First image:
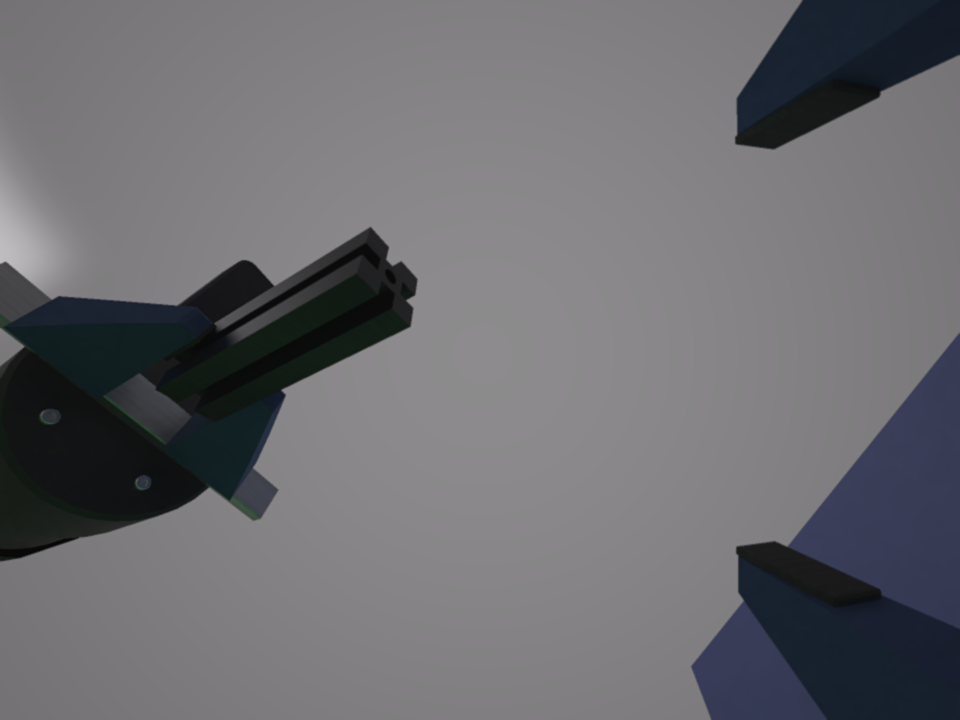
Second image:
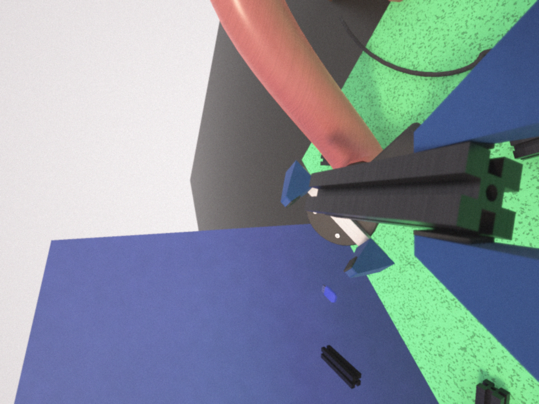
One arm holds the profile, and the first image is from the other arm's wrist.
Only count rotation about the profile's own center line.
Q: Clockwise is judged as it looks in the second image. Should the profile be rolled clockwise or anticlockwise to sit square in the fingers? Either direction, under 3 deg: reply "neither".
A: anticlockwise
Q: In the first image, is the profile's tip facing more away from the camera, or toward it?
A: toward
